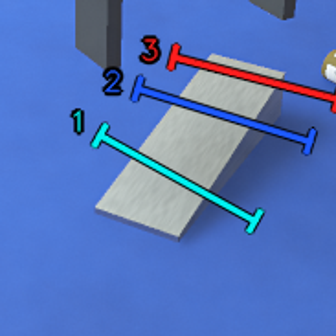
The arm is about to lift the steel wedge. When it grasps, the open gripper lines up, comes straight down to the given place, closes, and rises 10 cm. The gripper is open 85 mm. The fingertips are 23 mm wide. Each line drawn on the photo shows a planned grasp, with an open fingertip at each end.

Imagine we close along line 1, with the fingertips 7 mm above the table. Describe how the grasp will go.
It slips out of the fingers as they lift.
